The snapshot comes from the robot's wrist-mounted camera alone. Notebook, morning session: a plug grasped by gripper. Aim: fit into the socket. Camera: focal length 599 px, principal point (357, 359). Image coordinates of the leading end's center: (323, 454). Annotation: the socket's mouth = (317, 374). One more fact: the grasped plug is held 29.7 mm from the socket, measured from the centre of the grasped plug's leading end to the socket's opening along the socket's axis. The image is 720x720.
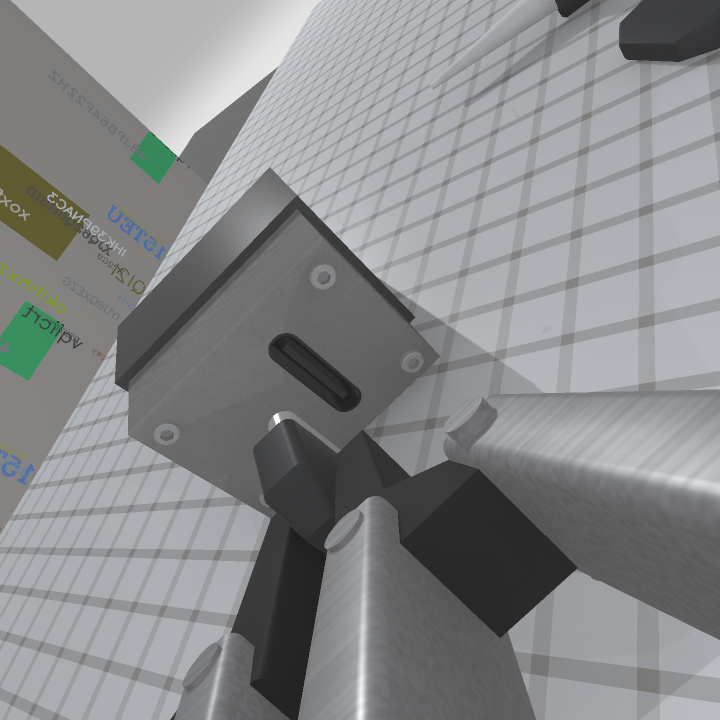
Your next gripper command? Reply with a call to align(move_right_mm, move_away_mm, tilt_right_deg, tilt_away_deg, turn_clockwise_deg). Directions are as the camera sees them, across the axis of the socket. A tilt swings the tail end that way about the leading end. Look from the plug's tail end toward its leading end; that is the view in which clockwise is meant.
align(5.7, 3.5, 1, 2, -1)
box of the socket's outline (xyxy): [266, 331, 363, 413]
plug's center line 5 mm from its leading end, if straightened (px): (331, 471)
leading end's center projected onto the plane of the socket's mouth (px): (287, 373)
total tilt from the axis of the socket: 2.1°
